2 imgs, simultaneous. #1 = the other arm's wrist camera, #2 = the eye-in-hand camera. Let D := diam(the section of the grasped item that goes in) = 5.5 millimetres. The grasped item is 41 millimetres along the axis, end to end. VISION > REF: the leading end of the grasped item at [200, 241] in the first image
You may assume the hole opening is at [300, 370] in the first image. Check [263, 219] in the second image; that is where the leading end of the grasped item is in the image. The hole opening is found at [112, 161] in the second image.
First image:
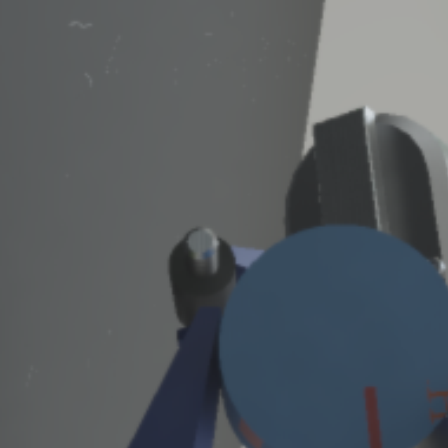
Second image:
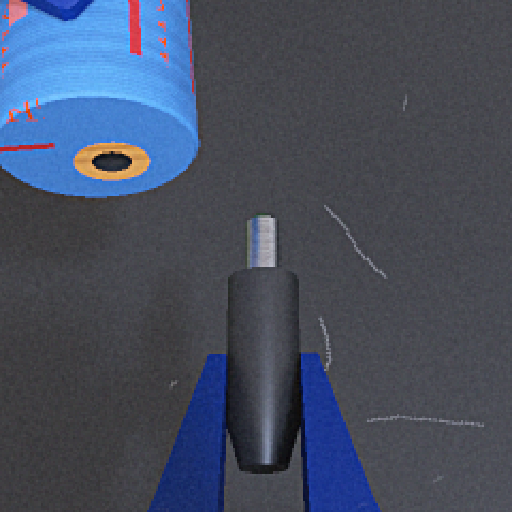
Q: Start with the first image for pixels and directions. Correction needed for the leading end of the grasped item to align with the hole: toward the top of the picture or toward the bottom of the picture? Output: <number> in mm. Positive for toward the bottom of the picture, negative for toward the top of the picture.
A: 20.9
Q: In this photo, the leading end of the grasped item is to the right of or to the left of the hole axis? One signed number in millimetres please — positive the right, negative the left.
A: -16.4
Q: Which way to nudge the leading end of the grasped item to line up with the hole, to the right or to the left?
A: Right
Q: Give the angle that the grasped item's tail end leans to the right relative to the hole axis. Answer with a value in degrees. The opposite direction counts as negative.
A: 1
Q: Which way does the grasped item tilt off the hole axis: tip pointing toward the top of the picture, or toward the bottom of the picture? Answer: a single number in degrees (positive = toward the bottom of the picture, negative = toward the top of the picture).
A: -5
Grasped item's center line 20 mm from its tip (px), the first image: [203, 281]
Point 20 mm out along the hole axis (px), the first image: [292, 388]
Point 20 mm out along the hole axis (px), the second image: [115, 282]
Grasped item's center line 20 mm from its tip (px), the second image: [263, 333]
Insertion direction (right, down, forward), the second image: [-0.12, -0.90, 0.42]
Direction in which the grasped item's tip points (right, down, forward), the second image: [-0.03, -0.90, 0.43]
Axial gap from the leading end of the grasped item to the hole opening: 5.1 mm
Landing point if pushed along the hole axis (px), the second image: [260, 192]
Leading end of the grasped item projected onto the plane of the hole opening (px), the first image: [199, 232]
